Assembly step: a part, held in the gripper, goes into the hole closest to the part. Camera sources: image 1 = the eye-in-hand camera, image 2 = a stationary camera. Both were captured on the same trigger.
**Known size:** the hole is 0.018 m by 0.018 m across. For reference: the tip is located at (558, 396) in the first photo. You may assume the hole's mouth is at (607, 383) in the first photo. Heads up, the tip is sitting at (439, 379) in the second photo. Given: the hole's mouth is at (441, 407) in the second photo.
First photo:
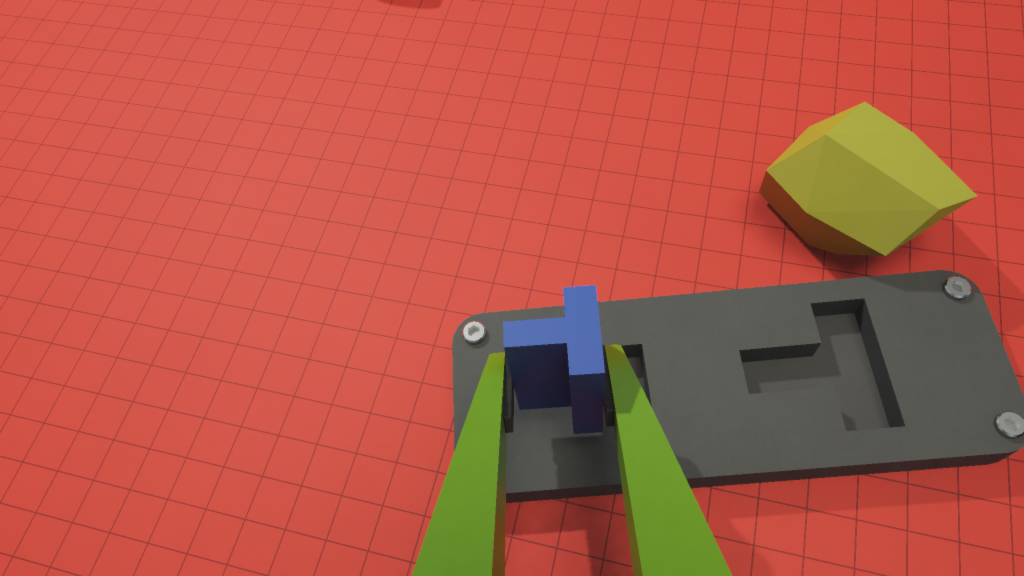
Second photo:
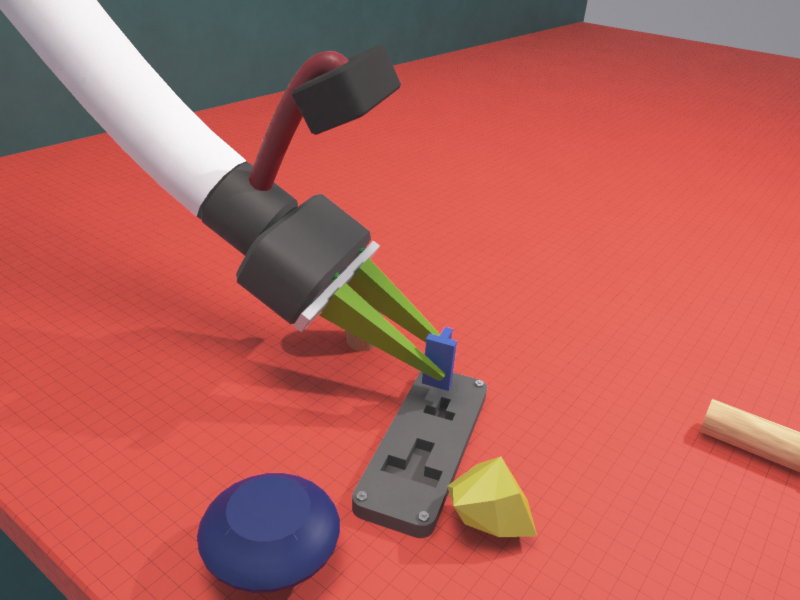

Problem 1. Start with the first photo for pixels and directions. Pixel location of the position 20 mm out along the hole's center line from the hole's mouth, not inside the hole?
(609, 347)

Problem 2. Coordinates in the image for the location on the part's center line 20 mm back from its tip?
(554, 358)

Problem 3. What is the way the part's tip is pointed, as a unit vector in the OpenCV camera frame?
[0.09, 0.47, 0.88]

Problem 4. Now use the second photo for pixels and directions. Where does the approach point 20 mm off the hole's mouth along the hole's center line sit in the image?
(445, 380)

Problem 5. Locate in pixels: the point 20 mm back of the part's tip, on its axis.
(442, 352)

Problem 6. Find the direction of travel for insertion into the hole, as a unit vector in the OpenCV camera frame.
[-0.06, 0.85, 0.52]

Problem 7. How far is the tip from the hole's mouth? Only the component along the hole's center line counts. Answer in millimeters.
11 mm

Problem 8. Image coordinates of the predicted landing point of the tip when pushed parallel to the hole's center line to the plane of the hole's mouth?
(437, 393)

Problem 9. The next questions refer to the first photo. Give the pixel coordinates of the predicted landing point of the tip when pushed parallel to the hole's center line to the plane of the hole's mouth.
(560, 413)

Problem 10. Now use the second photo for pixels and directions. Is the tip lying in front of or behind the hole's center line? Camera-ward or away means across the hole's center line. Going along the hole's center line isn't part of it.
behind

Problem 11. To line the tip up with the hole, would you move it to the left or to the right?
right

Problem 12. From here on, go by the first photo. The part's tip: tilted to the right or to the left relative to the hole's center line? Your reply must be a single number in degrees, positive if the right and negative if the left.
0
